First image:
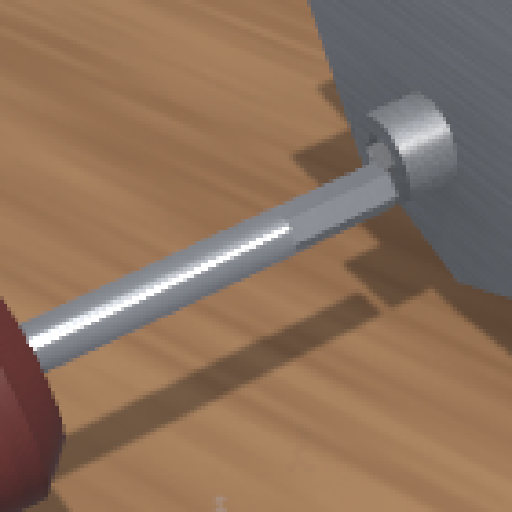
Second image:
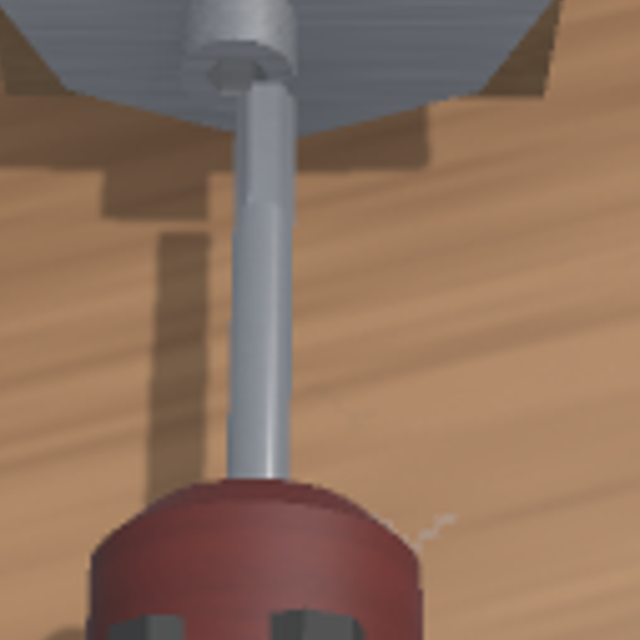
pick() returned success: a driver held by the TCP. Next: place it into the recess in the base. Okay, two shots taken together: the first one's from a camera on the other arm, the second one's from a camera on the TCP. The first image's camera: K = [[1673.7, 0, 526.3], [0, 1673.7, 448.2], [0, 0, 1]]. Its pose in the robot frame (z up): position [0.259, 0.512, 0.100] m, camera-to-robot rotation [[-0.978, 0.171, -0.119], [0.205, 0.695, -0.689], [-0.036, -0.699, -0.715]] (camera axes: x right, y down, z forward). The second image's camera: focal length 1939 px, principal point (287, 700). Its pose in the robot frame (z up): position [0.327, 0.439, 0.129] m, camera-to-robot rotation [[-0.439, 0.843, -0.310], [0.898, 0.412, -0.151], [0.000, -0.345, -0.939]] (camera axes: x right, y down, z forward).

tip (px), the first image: (386, 183)
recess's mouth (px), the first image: (381, 160)
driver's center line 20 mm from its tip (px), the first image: (171, 284)
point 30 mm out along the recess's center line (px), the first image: (53, 313)
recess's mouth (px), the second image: (236, 76)
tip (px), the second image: (266, 96)
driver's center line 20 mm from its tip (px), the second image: (260, 349)
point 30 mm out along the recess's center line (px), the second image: (229, 466)
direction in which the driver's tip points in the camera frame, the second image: [0.01, -0.94, 0.34]
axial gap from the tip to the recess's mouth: 1.0 mm
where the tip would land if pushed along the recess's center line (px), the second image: (266, 83)
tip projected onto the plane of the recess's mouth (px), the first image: (396, 178)
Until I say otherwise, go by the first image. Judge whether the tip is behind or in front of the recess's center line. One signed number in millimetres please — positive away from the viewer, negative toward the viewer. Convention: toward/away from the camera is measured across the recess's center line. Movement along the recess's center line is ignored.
-1.1
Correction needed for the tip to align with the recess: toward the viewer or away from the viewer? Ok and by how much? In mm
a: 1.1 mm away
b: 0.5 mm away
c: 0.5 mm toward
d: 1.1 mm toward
a
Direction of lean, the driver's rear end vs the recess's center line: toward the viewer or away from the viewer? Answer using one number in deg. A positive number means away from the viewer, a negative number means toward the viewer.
0
